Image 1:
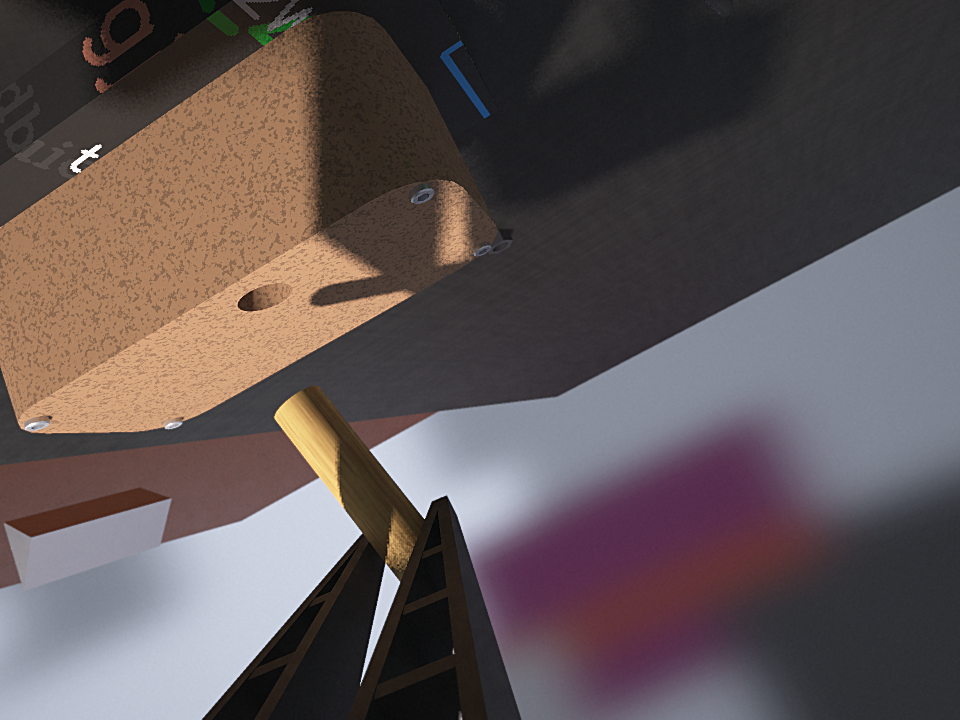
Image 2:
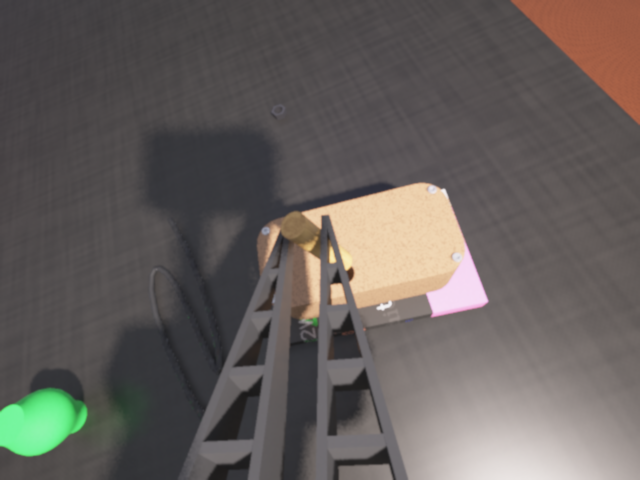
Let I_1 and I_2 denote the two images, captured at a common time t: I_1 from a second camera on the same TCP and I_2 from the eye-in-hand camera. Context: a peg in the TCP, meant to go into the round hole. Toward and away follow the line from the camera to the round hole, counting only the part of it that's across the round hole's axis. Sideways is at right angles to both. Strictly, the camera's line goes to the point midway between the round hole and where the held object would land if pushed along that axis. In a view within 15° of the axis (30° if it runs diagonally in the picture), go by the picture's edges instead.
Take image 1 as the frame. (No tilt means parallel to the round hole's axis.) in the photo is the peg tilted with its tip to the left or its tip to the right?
left
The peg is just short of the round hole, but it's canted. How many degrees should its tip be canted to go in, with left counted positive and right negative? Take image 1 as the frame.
-15°
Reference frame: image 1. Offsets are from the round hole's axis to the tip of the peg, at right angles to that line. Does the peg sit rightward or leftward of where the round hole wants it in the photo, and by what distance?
Leftward, 1.7 mm
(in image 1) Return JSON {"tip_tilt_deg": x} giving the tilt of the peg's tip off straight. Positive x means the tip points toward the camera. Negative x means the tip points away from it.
{"tip_tilt_deg": -5}
